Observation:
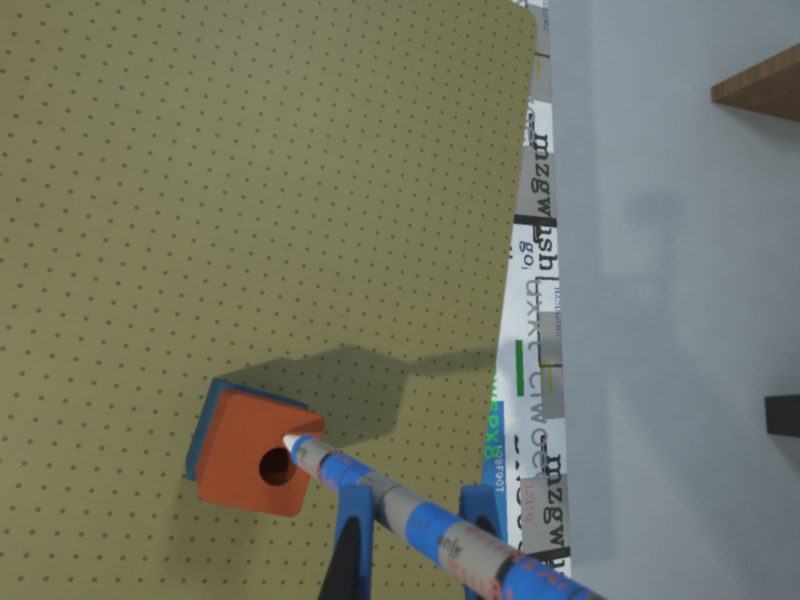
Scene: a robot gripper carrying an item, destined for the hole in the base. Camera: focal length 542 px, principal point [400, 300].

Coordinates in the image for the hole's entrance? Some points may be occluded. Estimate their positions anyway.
[278, 466]
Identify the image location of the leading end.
[281, 435]
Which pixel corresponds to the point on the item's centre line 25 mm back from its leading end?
[310, 453]
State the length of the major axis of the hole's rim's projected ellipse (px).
40
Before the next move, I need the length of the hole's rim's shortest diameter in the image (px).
36
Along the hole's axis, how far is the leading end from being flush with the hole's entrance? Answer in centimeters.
Unclear when looking along the axis: roughly 0.00 to 1.80 cm. A side view would settle it.
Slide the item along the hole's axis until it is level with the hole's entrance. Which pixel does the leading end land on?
[279, 433]
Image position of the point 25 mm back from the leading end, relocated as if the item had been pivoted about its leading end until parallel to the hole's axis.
[296, 446]
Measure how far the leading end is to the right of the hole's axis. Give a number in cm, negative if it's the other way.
+0.02
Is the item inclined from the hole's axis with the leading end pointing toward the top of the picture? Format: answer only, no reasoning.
Yes
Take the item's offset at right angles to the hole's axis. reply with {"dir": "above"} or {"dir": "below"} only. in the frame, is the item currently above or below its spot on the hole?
{"dir": "above"}
